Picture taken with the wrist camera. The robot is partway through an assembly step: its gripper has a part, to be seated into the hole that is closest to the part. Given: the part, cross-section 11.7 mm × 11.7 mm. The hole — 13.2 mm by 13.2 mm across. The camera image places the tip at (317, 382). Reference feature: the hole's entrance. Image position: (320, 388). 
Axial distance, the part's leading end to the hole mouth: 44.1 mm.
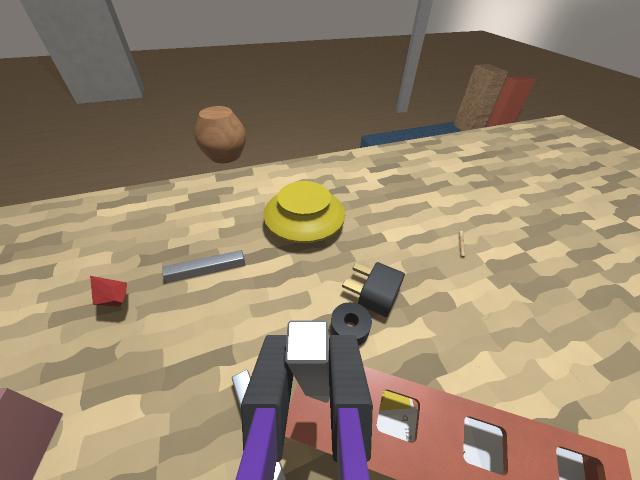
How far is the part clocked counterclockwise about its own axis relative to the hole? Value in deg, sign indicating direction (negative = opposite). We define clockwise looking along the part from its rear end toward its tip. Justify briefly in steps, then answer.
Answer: Across its tip, its midline runs from (306, 382) to (327, 382)
Matched to the hole, that would run from (306, 378) to (327, 385)
So it's rolled about 17° counterclockwise
Answer: +17

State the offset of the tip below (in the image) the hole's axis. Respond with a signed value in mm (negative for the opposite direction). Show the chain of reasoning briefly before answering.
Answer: Tip at (317, 382), hole at (320, 388)
Gap along the axis ≈ 44.1 mm
Pushed straight in, it lands at (319, 394)
Its miss has a component of 6.1 px down in the image
Scale that way ≈ 1.84 px/mm
Offset = 6.1 / 1.84 = 3.3 mm
Answer: +3.3

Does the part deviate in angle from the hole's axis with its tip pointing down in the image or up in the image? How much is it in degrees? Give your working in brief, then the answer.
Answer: Tip at (317, 382)
50 mm back along its center line: (311, 358)
If it were straight, that would be at (311, 358)
The difference has a component of 0.0 px up in the image
At about 3.11 px/mm, that's 0.0 / 3.11 = 0.0 mm
Its rear end leans asin(0.0 / 50) = 0° that way
Answer: 0 deg

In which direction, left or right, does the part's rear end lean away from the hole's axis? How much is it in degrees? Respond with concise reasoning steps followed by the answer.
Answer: Tip at (317, 382)
50 mm back along its center line: (311, 358)
If it were straight, that would be at (311, 358)
The difference has a component of 0.0 px right
At about 2.95 px/mm, that's 0.0 / 2.95 = 0.0 mm
Its rear end leans asin(0.0 / 50) = 0° that way
Answer: 0 deg
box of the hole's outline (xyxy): [307, 373, 334, 403]
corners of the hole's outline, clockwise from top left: (313, 373), (334, 380), (328, 403), (307, 396)
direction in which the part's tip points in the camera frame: [0.03, 0.56, 0.83]
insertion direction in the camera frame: [0.03, 0.56, 0.83]
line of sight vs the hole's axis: 8 deg
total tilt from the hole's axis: 0 deg
